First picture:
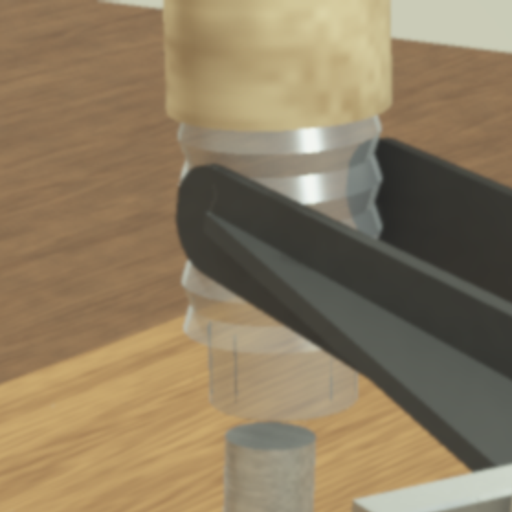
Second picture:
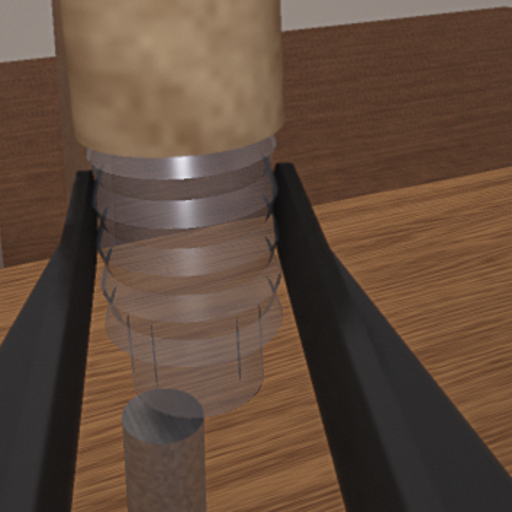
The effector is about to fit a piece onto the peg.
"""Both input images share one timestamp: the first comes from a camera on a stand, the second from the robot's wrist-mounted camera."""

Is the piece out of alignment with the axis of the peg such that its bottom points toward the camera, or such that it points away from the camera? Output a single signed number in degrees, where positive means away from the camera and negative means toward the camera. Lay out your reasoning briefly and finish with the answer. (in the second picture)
Bottom at (198, 375)
50 mm back along its center line: (176, 92)
If it were straight, that would be at (190, 93)
The difference has a component of 1.9 px away from the camera
At about 1.74 px/mm, that's 1.9 / 1.74 = 1.1 mm
Its back end leans asin(1.1 / 50) = 1° that way, so its bottom points toward the camera
Answer: -1
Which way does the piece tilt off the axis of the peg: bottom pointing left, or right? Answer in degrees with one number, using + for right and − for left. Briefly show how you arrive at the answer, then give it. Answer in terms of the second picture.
Bottom at (198, 375)
50 mm back along its center line: (176, 92)
If it were straight, that would be at (190, 93)
The difference has a component of 13.2 px left
At about 6.51 px/mm, that's 13.2 / 6.51 = 2.0 mm
Its back end leans asin(2.0 / 50) = 2° that way, so its bottom points right
Answer: 2
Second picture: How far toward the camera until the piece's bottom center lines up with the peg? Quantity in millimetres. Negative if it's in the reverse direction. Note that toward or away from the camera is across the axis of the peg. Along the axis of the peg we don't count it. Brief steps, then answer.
The second picture: bottom at (198, 375), peg at (162, 414)
The first picture: bottom at (283, 399), peg at (270, 436)
Let g be the gap along the axis, d the offset away from the second picture's camera, and s the offset to the right in the second picture
s ≈ 6.1 mm
In the second picture it looks 5.9 mm out along the axis: 0.78 g + 0.62 d - 0.02 s = 5.9
In the first picture it looks 1.8 mm across the axis (right is positive): -0.58 d + 0.81 s = 1.8
Solving: g = 3.4 mm, d = 5.4 mm
Answer: 5.4
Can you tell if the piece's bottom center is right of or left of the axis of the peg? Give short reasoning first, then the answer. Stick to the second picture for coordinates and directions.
Bottom at (198, 375), peg at (162, 414)
Gap along the axis ≈ 3.3 mm
Pushed straight on, it lands at (198, 392)
Its miss has a component of 36.4 px right
Scale that way ≈ 5.94 px/mm
Offset = 36.4 / 5.94 = 6.1 mm
Answer: right
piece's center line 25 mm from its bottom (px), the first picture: (280, 239)
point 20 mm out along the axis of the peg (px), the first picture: (274, 307)
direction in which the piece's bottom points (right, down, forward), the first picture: [0.07, 0.93, 0.35]
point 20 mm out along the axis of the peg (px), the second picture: (158, 307)
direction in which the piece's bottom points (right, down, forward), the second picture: [0.08, 0.97, 0.25]
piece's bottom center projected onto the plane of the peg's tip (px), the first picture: (283, 419)
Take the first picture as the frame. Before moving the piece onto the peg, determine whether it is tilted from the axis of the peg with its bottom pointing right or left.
right
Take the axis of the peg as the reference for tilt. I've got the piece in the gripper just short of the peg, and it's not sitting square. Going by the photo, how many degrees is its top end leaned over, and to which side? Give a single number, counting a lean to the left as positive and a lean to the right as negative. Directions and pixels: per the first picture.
3°
